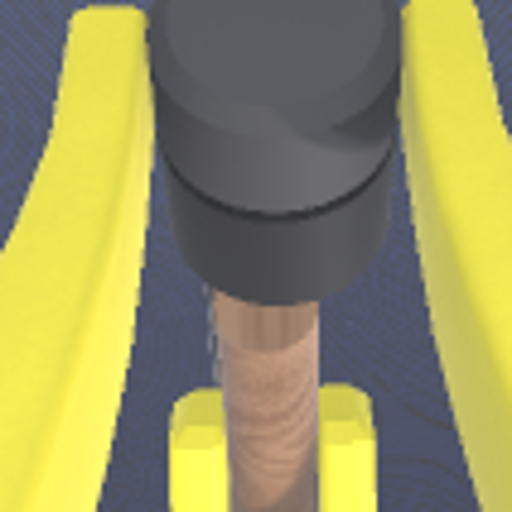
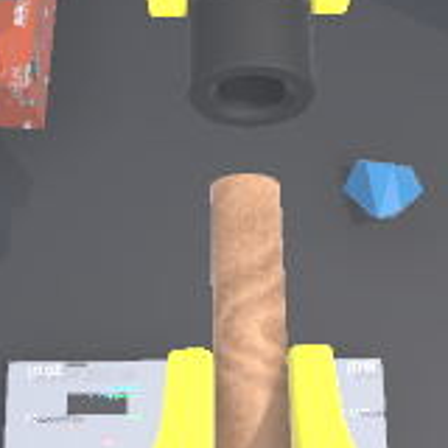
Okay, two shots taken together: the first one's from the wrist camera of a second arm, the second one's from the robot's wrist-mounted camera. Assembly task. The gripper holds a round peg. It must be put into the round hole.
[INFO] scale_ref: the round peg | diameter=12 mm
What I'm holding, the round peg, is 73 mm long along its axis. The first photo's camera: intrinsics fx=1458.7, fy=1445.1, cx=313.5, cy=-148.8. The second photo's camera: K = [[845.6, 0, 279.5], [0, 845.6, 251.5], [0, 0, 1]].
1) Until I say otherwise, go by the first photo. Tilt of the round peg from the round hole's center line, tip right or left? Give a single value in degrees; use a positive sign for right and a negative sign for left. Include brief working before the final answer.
Tip at [266, 302]
50 mm back along its center line: [273, 477]
If it were straight, that would be at [273, 477]
The difference has a component of 0.0 px right
At about 7.29 px/mm, that's 0.0 / 7.29 = 0.0 mm
Its tail end leans asin(0.0 / 50) = 0° that way
Answer: 0
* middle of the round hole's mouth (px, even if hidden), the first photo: [279, 206]
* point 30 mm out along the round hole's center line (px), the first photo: [283, 338]
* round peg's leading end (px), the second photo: [245, 188]
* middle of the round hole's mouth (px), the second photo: [252, 98]
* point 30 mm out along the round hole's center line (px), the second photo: [257, 254]
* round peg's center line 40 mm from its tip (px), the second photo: [252, 421]
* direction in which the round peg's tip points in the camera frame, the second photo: [-0.04, -0.95, 0.32]
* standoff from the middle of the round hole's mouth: 18.3 mm
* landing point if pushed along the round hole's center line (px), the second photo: [242, 94]
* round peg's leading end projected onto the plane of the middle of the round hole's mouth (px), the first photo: [263, 219]
